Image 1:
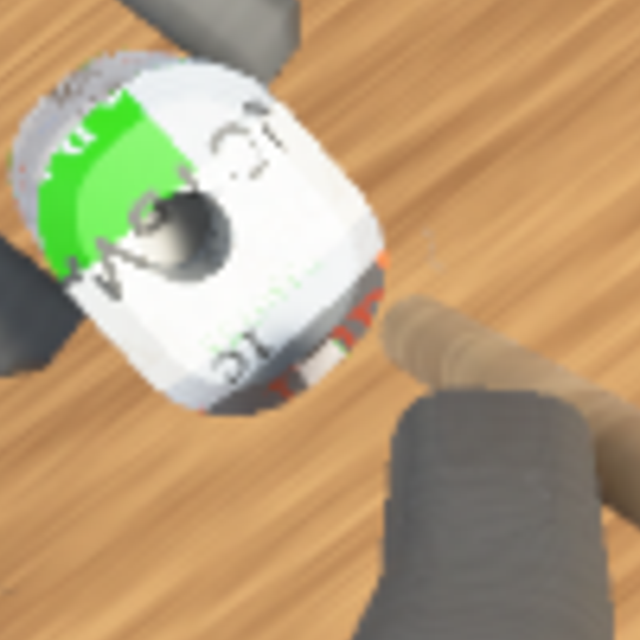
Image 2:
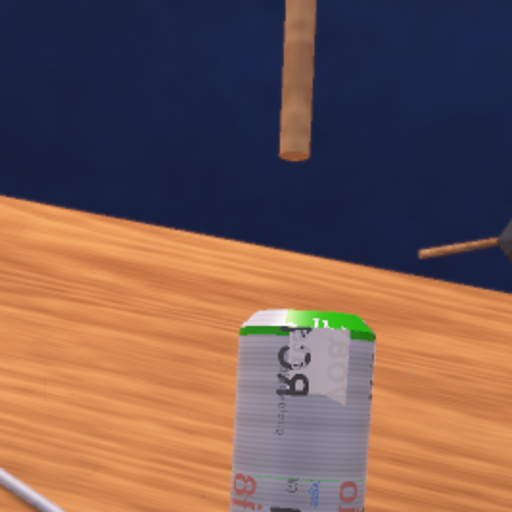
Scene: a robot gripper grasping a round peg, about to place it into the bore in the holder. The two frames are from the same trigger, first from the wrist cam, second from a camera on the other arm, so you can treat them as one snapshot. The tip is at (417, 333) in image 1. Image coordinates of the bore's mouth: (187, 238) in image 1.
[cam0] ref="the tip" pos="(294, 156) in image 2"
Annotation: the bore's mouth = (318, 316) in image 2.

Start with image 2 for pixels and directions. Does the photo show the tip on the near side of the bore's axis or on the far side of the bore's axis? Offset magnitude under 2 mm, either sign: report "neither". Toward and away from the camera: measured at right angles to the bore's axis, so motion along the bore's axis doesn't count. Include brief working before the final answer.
Tip at (294, 156), bore at (318, 316)
Gap along the axis ≈ 22.0 mm
Pushed straight in, it lands at (284, 321)
Its miss has a component of 6.2 px to the far side
Scale that way ≈ 0.66 px/mm
Offset = 6.2 / 0.66 = 9.4 mm
Answer: Far side
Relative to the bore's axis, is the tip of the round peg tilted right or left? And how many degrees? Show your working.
Tip at (294, 156)
20 mm back along its center line: (301, 4)
If it were straight, that would be at (303, 1)
The difference has a component of 2.4 px left
At about 7.53 px/mm, that's 2.4 / 7.53 = 0.3 mm
Its tail end leans asin(0.3 / 20) = 1° that way, so its tip points right
Answer: 1° right
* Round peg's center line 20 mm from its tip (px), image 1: (510, 389)
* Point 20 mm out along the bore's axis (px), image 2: (328, 153)
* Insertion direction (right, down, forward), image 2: [-0.05, 1.00, 0.08]
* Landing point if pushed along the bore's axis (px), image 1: (353, 292)
